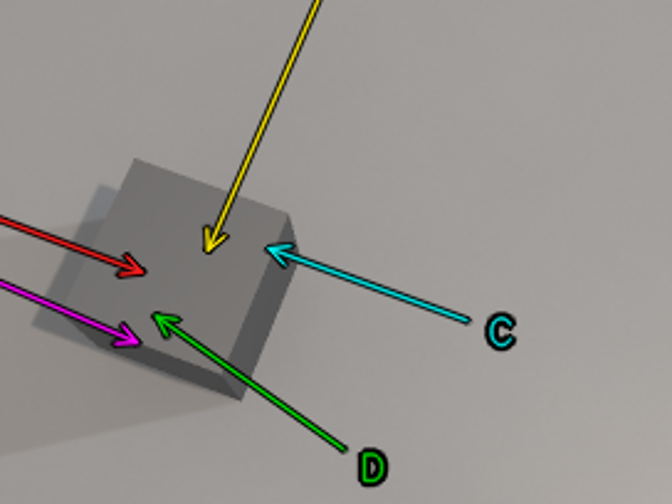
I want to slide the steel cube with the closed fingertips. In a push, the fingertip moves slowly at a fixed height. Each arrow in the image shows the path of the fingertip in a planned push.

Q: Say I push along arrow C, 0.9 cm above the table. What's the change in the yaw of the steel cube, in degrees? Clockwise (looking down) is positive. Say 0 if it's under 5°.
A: -26
